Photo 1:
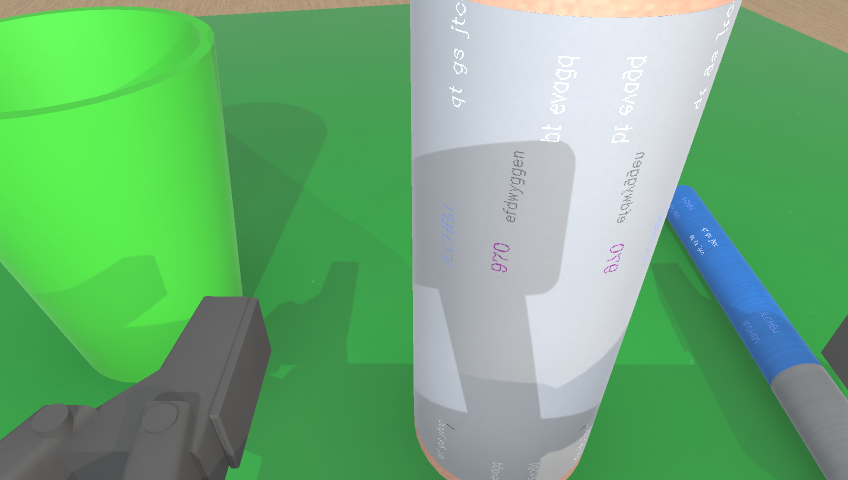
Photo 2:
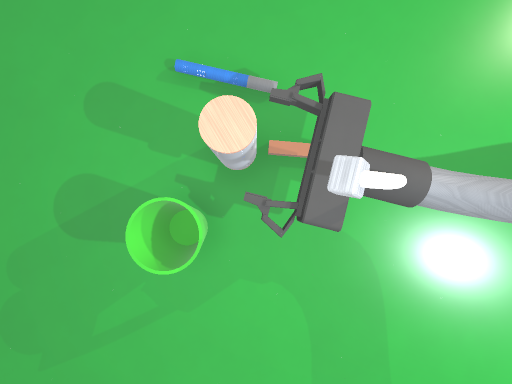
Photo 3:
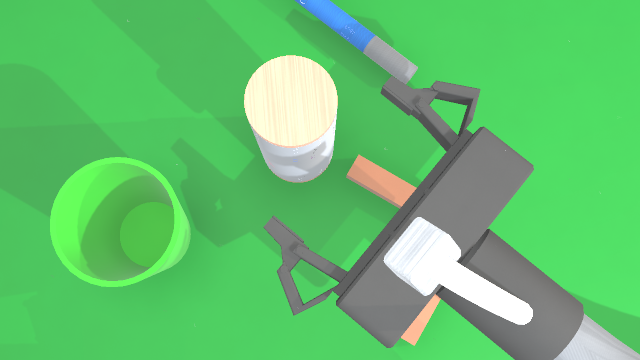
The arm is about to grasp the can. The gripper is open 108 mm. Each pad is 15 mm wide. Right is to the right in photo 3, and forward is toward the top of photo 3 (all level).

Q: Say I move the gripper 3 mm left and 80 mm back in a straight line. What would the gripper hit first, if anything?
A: Nothing
